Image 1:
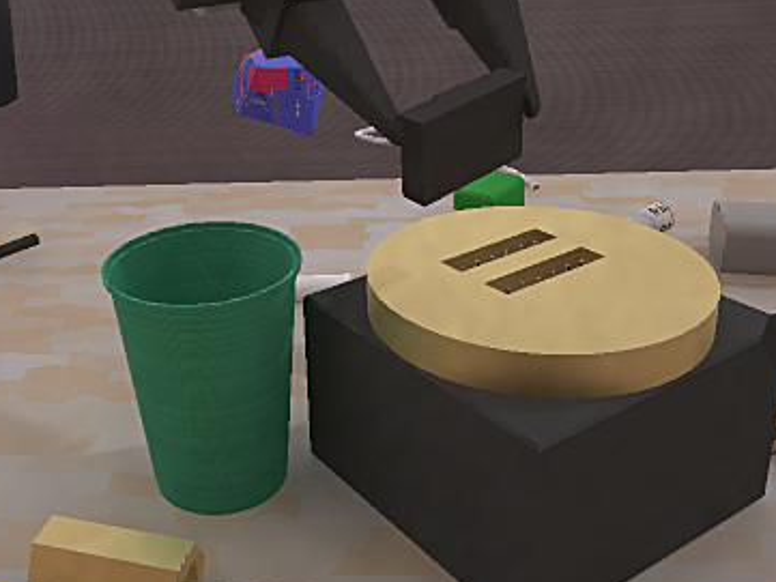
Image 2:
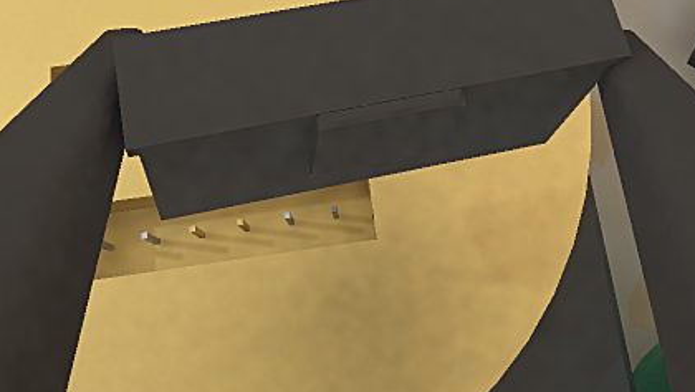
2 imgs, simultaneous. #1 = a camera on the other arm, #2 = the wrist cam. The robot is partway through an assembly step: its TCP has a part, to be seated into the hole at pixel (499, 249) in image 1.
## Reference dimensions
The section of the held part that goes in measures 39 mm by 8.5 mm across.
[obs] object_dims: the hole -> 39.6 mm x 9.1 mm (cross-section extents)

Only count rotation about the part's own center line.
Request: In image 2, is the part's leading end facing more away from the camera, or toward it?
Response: Away
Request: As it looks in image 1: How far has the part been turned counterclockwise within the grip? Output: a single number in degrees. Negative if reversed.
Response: 13
